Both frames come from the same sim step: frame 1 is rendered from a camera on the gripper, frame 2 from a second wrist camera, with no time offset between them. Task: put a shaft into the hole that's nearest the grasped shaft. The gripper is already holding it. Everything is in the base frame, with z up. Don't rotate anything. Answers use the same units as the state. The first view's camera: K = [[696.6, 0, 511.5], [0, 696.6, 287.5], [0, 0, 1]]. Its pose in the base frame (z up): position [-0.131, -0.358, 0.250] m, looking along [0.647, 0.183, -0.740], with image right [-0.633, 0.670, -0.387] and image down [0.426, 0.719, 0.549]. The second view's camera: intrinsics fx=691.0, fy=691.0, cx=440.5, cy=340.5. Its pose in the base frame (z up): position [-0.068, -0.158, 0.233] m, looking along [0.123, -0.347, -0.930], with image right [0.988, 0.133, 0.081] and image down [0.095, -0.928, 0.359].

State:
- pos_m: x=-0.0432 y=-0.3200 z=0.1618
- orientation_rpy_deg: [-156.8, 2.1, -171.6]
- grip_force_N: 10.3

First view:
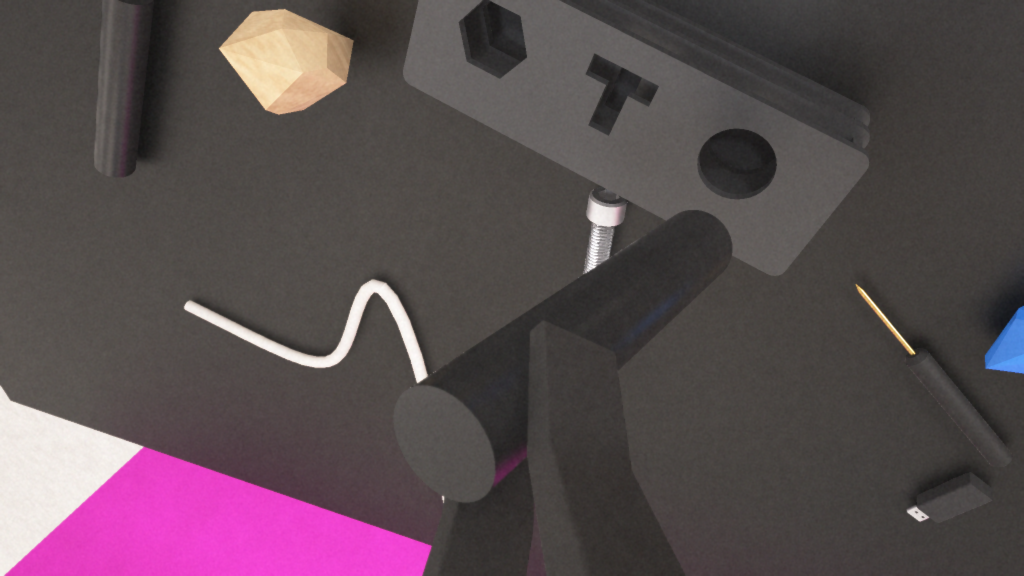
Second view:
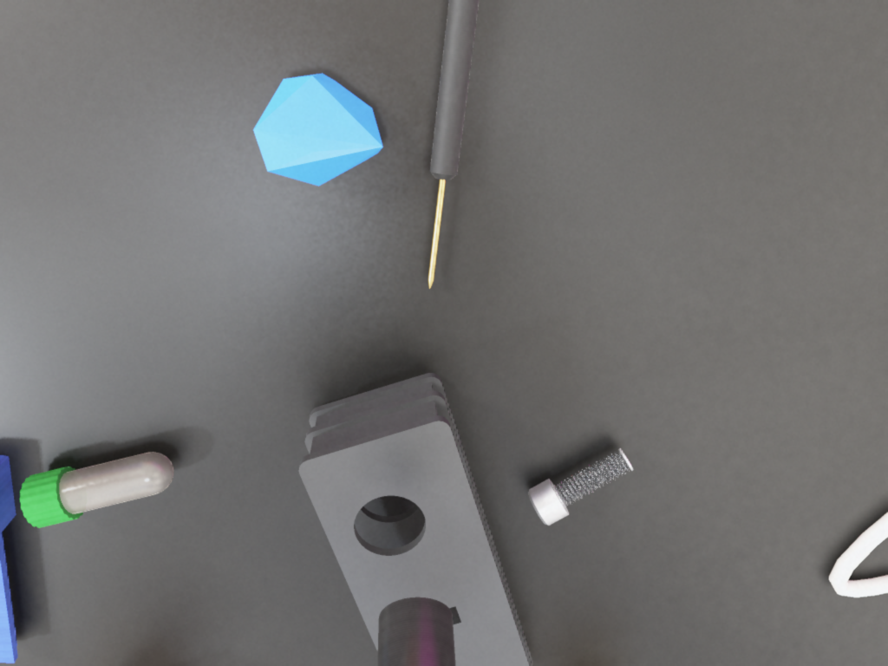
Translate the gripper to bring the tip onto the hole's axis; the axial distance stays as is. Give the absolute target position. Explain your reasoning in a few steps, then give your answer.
Now at x=-0.0432 y=-0.3200 z=0.1618
Move by x=-0.0065 y=-0.0011 z=0.0000
x: -0.0432 - 0.0065 = -0.0497
y: -0.3200 - 0.0011 = -0.3211
z: 0.1618 + 0.0000 = 0.1618
Answer: x=-0.0497 y=-0.3211 z=0.1618
